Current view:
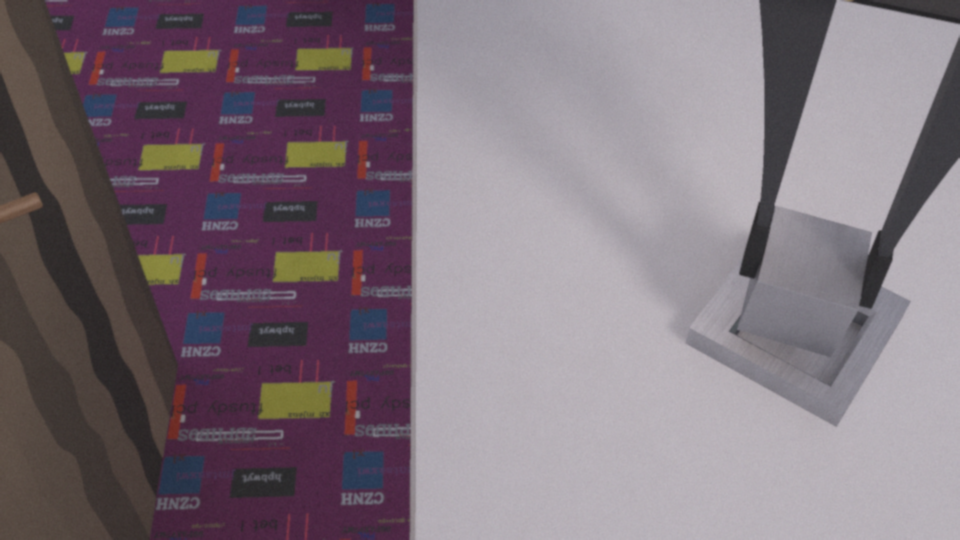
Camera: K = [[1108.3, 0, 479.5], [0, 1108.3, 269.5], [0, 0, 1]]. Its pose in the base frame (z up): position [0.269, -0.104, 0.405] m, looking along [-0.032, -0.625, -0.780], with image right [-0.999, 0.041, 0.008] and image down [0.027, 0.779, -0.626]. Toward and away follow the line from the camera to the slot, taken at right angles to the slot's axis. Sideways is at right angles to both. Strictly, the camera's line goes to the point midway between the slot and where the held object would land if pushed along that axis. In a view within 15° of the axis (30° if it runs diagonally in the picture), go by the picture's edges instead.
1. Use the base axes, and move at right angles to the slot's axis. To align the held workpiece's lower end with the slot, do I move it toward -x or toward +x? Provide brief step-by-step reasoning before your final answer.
Move to the right ≈ 6.2 mm, along [-0.88, 0.48, 0.00]
Move away from the viewer ≈ 0.5 mm, along [-0.48, -0.88, 0.00]
x: 6.2 × -0.88 + 0.5 × -0.48 = -5.7 mm
Final answer: -x
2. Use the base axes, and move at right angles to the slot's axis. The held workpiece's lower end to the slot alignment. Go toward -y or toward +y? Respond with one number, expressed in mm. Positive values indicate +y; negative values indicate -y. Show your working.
Move to the right ≈ 6.2 mm, along [-0.88, 0.48, 0.00]
Move away from the viewer ≈ 0.5 mm, along [-0.48, -0.88, 0.00]
y: 6.2 × 0.48 + 0.5 × -0.88 = 2.5 mm
Final answer: +2.5
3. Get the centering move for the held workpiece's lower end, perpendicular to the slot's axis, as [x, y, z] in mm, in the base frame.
[-5.7, 2.6, 0.0]
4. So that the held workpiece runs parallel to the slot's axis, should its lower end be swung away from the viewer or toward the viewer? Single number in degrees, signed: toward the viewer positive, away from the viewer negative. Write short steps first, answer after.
Lower end at (791, 305)
30 mm back along its center line: (812, 262)
If it were straight, that would be at (810, 256)
The difference has a component of 4.8 px toward the viewer
At about 2.04 px/mm, that's 4.8 / 2.04 = 2.4 mm
Its back end leans asin(2.4 / 30) = 5° that way, so its lower end points away from the viewer
Final answer: +5
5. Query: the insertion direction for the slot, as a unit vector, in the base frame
[0.00, 0.00, -1.00]
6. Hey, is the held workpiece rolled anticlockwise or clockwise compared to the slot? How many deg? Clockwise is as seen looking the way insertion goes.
Anticlockwise, 17 deg
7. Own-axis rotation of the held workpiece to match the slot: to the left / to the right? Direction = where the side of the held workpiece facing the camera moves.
Left
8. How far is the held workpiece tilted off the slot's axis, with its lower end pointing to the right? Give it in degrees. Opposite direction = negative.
-3
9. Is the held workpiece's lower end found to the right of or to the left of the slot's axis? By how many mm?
Left, 6.2 mm
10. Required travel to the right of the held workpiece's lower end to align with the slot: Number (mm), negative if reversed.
+6.2
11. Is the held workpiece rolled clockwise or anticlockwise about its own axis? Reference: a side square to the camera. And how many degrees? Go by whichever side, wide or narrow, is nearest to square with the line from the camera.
Anticlockwise, 11 deg
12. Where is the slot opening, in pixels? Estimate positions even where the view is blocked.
(803, 321)
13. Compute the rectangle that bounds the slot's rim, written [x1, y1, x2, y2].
[735, 267, 870, 380]
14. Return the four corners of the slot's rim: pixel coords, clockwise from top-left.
(780, 267), (870, 313), (828, 380), (735, 330)
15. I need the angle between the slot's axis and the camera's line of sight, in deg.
39 deg
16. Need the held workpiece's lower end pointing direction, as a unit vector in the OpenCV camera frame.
[-0.02, 0.55, 0.83]
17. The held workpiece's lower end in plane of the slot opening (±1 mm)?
No
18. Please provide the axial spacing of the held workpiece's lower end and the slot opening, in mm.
7.4 mm
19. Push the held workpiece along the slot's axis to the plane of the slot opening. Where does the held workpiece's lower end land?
(787, 317)
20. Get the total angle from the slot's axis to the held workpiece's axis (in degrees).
5 deg
